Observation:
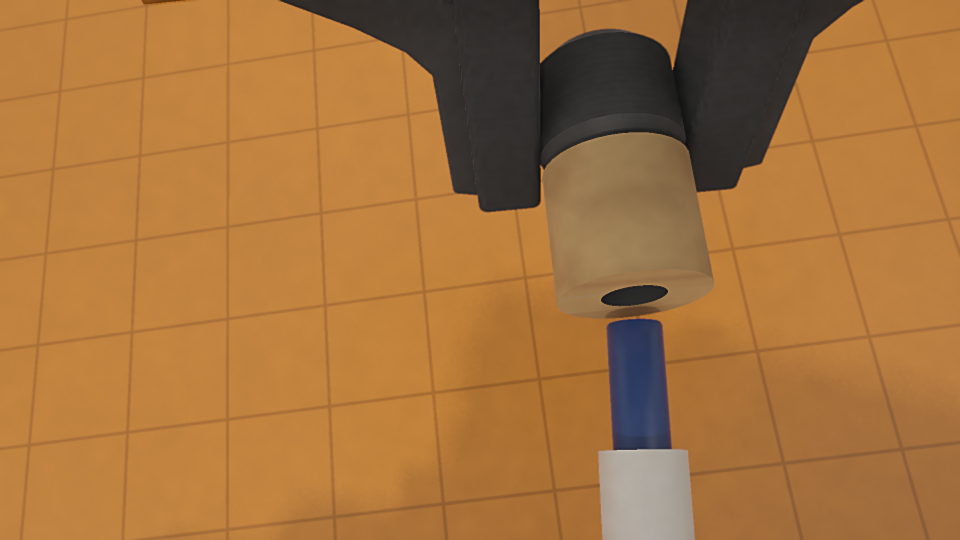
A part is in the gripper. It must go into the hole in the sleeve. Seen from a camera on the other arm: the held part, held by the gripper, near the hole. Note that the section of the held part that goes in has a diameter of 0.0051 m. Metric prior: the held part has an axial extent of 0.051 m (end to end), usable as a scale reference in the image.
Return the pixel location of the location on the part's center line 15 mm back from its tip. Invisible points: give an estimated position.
(645, 495)
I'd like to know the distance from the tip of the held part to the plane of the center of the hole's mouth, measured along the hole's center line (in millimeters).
1.4 mm
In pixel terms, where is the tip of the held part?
(634, 324)
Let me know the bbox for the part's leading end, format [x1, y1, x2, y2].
[606, 318, 662, 329]
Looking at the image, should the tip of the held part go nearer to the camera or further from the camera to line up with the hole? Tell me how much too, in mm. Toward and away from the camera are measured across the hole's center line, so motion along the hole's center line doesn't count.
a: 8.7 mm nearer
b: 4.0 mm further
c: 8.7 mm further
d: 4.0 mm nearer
d
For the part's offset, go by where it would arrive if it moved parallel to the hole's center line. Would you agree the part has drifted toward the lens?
No
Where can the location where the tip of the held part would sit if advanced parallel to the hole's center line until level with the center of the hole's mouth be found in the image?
(631, 309)
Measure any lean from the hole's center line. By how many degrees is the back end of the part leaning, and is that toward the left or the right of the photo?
5°, toward the left.
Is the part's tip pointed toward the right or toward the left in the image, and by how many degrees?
Toward the right, 5°
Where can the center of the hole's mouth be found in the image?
(634, 296)
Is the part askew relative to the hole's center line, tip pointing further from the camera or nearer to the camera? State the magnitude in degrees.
Nearer, 4°
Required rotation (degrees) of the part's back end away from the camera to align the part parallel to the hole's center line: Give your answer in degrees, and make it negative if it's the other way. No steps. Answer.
-4
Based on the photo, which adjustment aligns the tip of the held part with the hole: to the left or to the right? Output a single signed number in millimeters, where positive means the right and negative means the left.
+0.4
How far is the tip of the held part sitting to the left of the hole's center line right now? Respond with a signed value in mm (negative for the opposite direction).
+0.4
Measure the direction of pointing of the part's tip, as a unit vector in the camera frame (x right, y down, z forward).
[-0.01, -0.96, 0.27]
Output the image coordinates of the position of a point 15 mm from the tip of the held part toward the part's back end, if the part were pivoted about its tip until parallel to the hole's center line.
(660, 495)
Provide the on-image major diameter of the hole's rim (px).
68 px
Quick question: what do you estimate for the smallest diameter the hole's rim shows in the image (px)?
19 px
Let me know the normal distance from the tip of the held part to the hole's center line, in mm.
4.0 mm
